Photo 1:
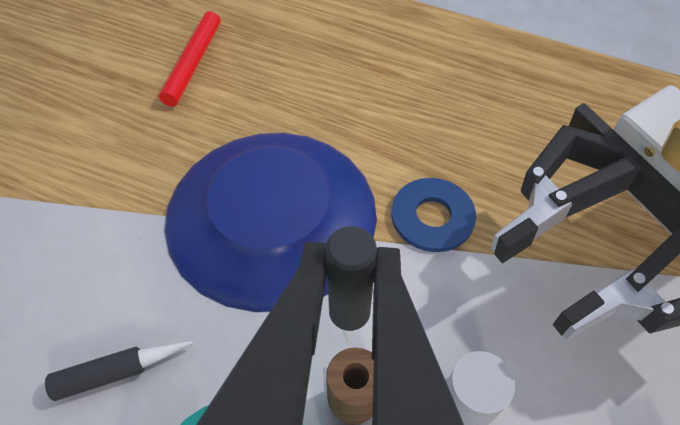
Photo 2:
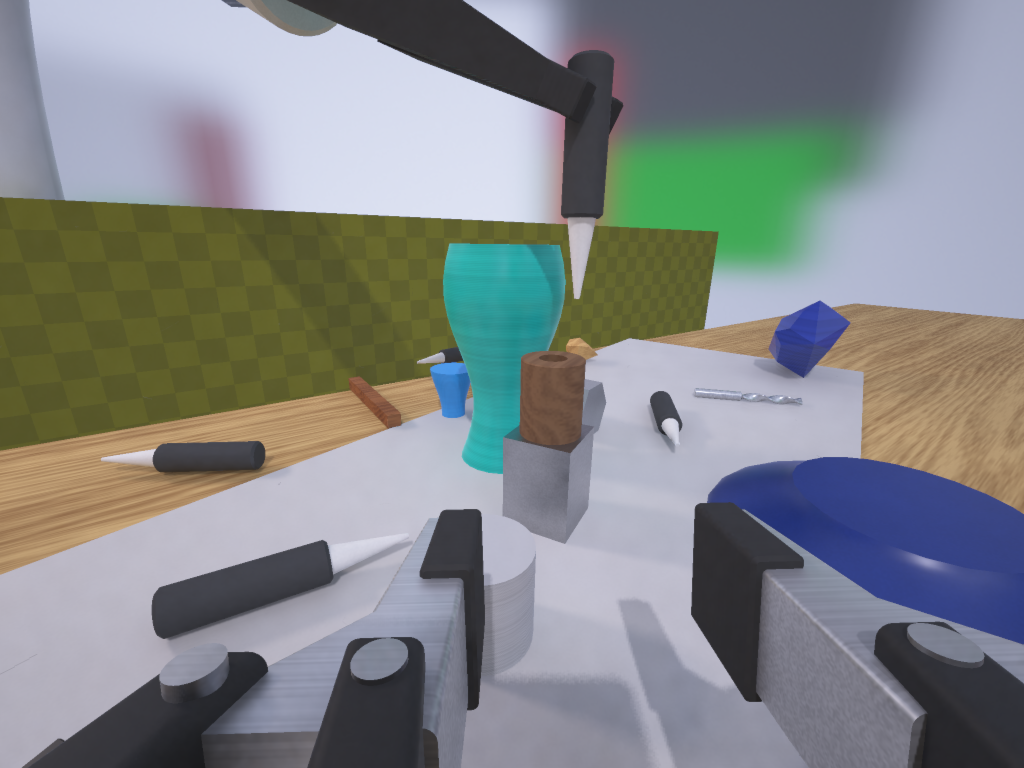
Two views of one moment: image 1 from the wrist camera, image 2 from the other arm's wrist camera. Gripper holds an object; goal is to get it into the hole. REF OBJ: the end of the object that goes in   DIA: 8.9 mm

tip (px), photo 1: (349, 340)
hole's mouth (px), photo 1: (355, 375)
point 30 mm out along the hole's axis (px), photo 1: (358, 348)
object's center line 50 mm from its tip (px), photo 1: (350, 276)
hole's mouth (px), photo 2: (553, 358)
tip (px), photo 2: (576, 298)
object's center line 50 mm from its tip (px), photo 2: (587, 127)
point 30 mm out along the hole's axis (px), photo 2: (557, 268)
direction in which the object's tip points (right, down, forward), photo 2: [-0.02, 0.95, 0.30]
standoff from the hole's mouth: 20.5 mm
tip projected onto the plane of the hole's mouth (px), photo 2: (573, 358)
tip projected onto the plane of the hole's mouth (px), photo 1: (348, 359)
